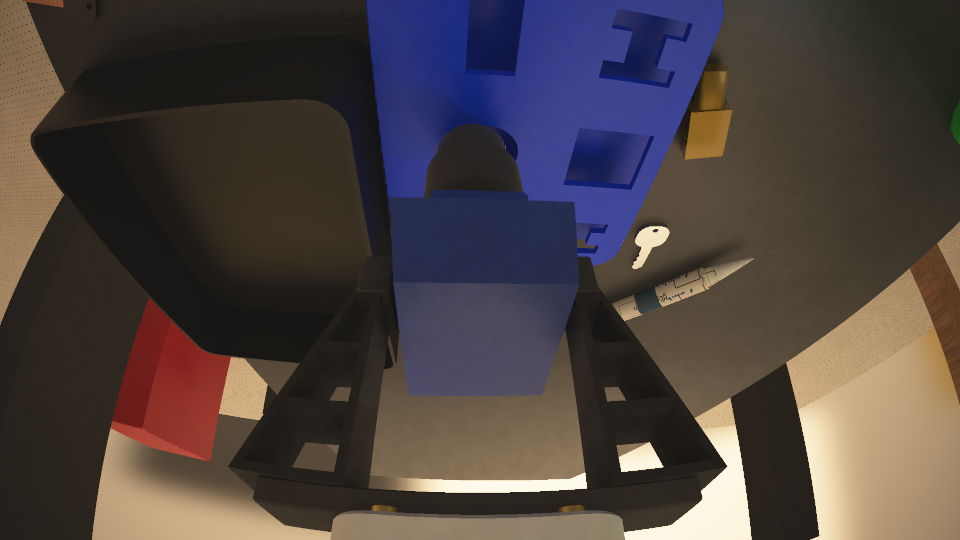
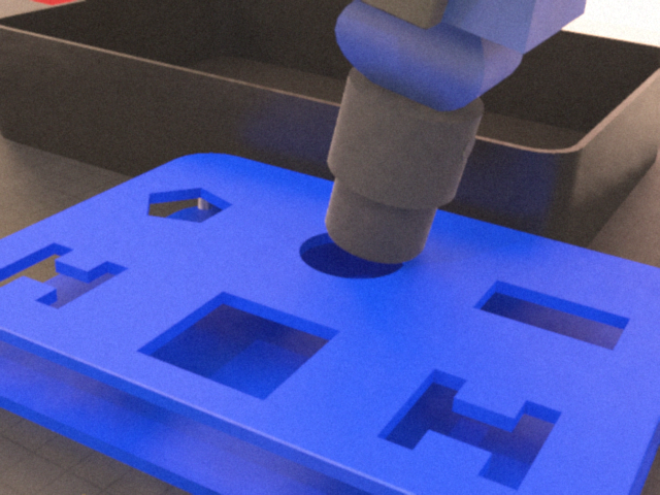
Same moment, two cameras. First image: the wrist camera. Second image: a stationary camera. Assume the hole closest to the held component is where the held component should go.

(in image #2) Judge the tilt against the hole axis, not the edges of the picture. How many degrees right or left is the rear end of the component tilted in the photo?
10° right.

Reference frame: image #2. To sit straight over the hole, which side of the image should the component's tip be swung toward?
Right

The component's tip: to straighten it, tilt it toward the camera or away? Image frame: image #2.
Toward, by 6°.

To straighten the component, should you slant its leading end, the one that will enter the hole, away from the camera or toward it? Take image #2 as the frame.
toward

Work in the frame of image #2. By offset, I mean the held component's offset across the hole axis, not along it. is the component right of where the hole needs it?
yes

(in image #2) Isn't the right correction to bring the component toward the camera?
Yes

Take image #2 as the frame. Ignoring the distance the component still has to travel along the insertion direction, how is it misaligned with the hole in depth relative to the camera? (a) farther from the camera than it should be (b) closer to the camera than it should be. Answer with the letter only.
a

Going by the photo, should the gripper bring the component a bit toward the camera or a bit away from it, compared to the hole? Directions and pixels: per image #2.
A bit toward the camera, 3.0 mm.
